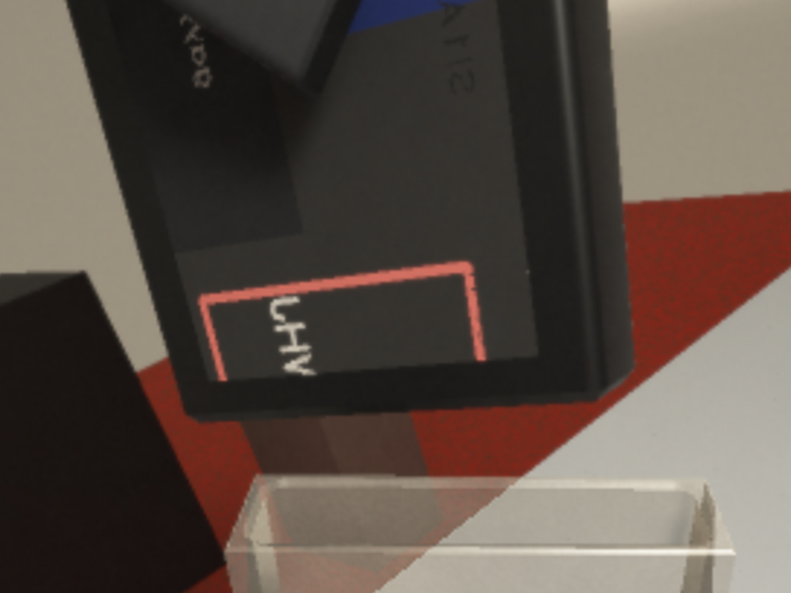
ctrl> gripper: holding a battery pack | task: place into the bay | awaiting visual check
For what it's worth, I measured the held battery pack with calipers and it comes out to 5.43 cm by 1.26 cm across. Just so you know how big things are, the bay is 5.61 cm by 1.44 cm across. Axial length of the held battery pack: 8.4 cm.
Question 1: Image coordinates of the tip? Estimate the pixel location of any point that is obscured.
(397, 403)
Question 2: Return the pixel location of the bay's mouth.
(482, 510)
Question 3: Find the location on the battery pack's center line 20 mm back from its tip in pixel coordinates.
(361, 213)
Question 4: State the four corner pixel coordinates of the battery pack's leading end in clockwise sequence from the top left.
(196, 423), (247, 404), (625, 381), (595, 402)
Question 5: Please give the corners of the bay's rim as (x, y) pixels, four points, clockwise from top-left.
(268, 481), (693, 484), (715, 542), (245, 540)
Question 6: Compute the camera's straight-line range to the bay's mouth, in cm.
11.4 cm
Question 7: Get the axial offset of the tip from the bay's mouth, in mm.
14.1
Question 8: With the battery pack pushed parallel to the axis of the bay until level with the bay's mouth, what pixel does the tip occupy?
(403, 510)
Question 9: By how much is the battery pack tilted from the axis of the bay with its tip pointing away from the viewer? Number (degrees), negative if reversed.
-13.8
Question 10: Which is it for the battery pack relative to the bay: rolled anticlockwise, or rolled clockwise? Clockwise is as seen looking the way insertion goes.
clockwise
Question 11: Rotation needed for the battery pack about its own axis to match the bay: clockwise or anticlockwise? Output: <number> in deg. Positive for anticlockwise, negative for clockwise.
24.2
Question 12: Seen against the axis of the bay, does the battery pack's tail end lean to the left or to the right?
left
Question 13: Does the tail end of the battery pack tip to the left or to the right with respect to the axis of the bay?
left
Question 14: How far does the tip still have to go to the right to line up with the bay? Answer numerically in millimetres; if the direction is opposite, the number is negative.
9.8
